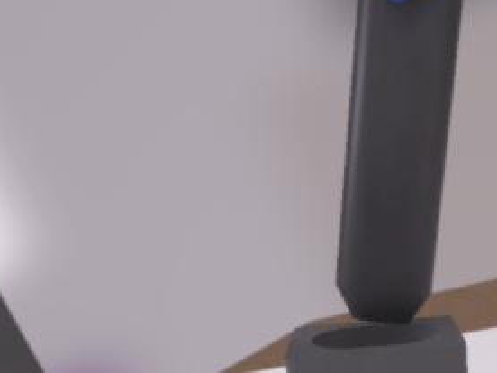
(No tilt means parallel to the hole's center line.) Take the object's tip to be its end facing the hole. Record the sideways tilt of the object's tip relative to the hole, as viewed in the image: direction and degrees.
Left, 10.1°
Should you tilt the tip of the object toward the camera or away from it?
away
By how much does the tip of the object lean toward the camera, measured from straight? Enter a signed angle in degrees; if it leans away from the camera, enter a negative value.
5.2°
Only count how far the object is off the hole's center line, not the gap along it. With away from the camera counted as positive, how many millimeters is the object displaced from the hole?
4 mm
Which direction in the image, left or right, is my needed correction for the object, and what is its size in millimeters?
Left, 1 mm
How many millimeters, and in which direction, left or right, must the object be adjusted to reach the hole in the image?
1 mm, left
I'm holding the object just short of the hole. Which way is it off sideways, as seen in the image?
Right.
